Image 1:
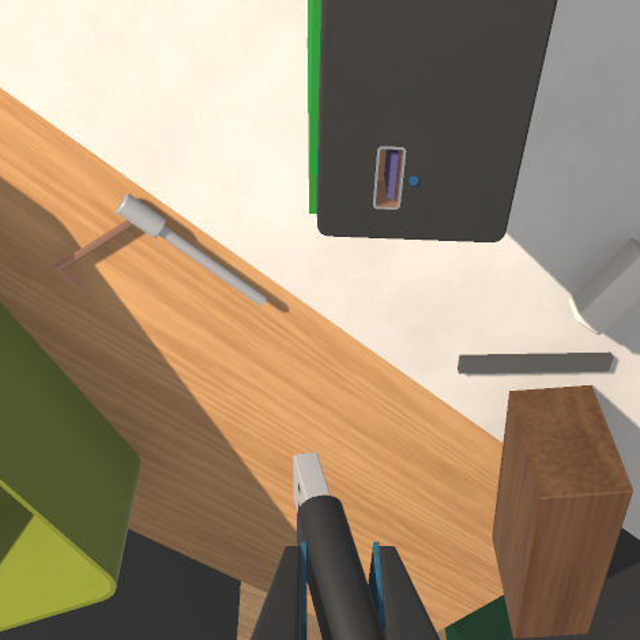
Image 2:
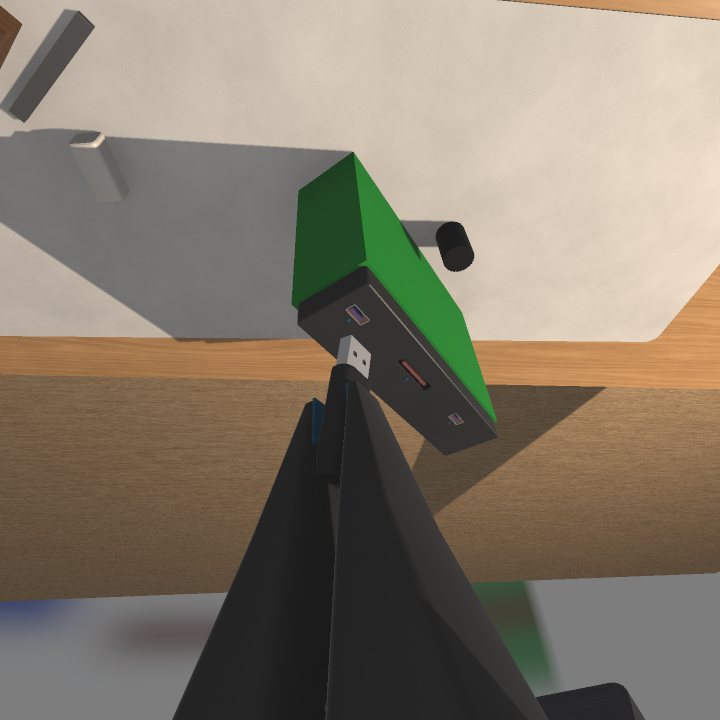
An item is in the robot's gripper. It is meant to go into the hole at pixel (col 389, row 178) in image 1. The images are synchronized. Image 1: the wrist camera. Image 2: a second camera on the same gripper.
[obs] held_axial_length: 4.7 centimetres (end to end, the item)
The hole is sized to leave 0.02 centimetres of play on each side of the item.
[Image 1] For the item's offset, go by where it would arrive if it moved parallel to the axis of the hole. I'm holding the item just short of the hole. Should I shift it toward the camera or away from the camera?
I should shift it toward the camera.

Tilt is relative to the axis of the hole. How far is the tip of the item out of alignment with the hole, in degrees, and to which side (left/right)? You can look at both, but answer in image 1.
12 degrees, left

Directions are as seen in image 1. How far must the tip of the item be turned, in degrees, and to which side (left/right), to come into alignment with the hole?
12 degrees, right

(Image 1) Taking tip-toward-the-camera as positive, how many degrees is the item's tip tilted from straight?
2 degrees

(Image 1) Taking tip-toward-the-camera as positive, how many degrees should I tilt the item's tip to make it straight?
-2 degrees

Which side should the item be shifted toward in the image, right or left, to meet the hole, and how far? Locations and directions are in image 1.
Right, 21 mm
